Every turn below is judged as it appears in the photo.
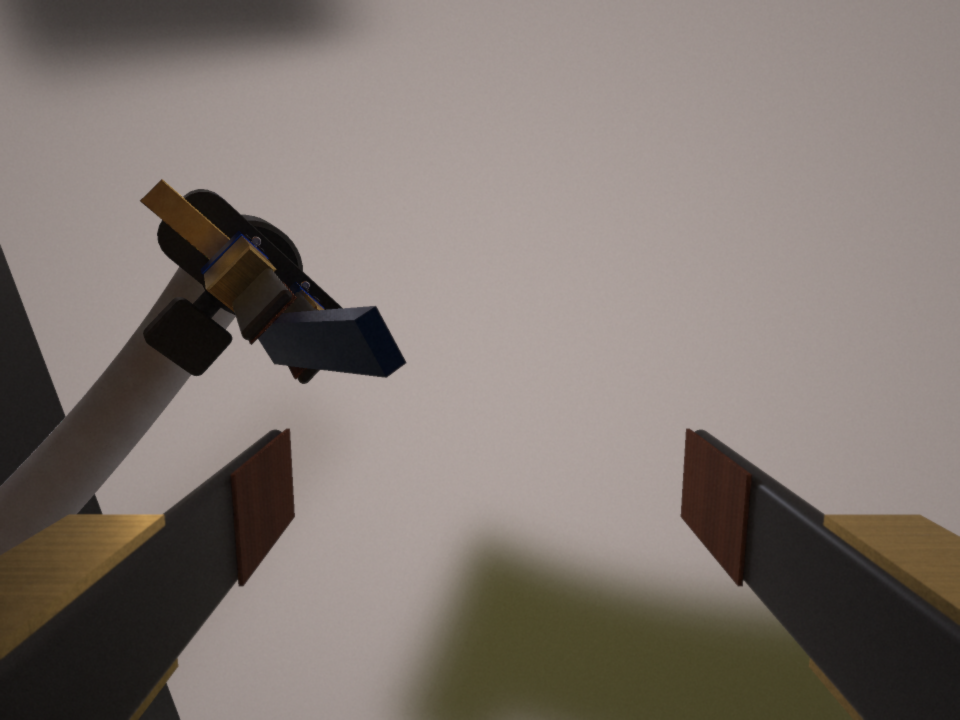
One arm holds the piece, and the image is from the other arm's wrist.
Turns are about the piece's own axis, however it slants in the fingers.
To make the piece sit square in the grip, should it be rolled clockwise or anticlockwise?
Anticlockwise
